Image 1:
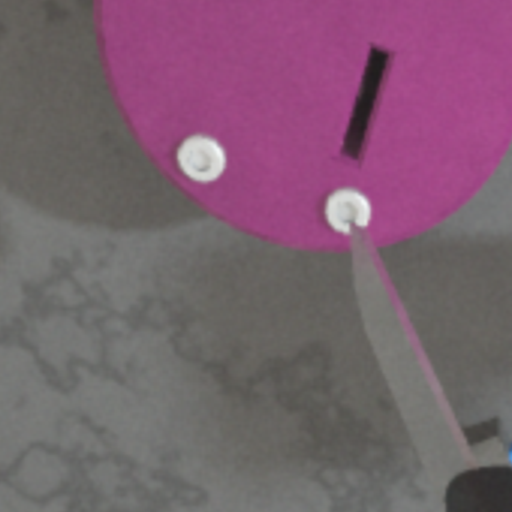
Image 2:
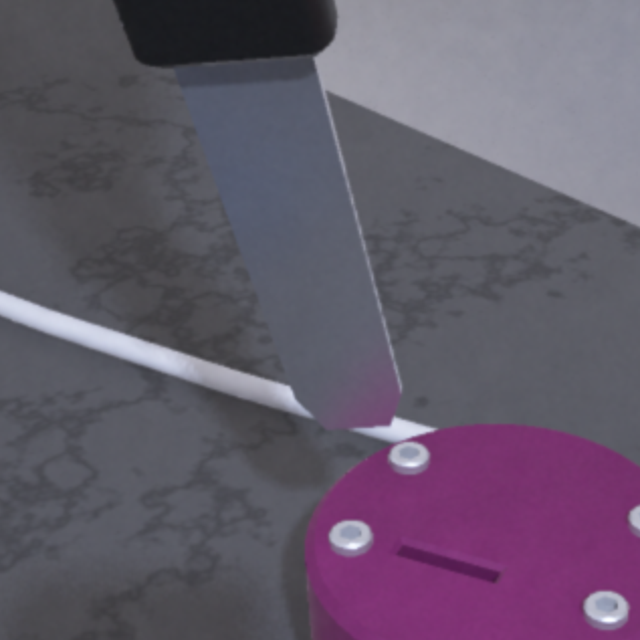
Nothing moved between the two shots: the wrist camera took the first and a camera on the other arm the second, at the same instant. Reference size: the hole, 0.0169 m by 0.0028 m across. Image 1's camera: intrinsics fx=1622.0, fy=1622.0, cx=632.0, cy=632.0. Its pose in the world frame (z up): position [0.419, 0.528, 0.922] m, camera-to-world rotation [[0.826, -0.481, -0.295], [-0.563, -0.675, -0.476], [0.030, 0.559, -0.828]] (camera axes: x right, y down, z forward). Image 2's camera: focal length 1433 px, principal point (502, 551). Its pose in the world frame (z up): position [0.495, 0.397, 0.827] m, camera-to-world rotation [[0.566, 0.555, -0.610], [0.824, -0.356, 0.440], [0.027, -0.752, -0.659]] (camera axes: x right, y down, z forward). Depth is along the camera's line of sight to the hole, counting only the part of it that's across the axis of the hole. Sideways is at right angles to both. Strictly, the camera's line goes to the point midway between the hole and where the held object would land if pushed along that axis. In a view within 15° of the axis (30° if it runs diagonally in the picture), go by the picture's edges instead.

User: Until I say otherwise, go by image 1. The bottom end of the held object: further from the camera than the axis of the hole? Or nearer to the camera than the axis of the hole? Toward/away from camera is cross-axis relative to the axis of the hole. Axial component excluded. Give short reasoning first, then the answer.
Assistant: Image 1: tip at (353, 253), hole at (363, 106)
Image 2: tip at (358, 426), hole at (448, 559)
Let g be the gap along the axis, d the offset away from image 1's camera, and s the offset to the right in image 1
s ≈ 5.3 mm
In image 1 it looks 18.9 mm out along the axis: 0.3 g + 0.95 d - 0.03 s = 18.9
In image 2 it looks 19.3 mm out along the axis: 0.75 g + 0.27 d - 0.6 s = 19.3
Solving: g = 25.7 mm, d = 12.0 mm
So: Further
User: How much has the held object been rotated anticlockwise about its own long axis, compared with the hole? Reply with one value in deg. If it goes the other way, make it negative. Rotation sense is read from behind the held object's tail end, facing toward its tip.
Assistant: +20
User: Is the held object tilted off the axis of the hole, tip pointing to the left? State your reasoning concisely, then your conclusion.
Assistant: Tip at (353, 253)
50 mm back along its center line: (441, 449)
If it were straight, that would be at (304, 413)
The difference has a component of 141.8 px to the right
At about 8.71 px/mm, that's 141.8 / 8.71 = 16.3 mm
Its tail end leans asin(16.3 / 50) = 19° that way, so its tip points to the left
So: Yes
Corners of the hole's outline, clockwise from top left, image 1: (370, 48), (388, 55), (356, 162), (338, 155)
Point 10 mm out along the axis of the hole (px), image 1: (355, 126)
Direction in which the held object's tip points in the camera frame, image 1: [-0.33, -0.63, 0.71]
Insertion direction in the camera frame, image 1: [-0.03, -0.56, 0.83]
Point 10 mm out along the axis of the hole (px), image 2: (448, 510)
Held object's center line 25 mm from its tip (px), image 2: (323, 314)
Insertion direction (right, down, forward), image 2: [-0.03, 0.75, 0.66]
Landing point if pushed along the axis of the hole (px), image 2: (365, 558)
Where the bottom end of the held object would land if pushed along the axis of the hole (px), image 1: (372, 192)
